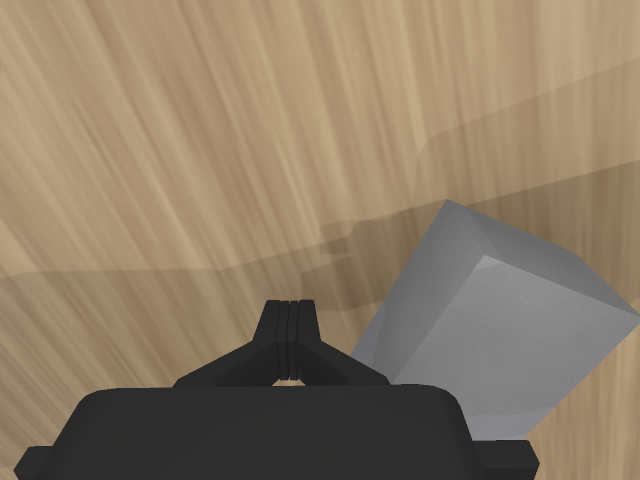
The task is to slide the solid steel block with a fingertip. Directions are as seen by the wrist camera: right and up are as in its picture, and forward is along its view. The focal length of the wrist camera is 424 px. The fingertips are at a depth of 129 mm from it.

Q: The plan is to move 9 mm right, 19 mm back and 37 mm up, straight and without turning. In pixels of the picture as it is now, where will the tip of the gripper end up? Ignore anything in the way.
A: [319, 190]

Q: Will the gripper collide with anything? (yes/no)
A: no
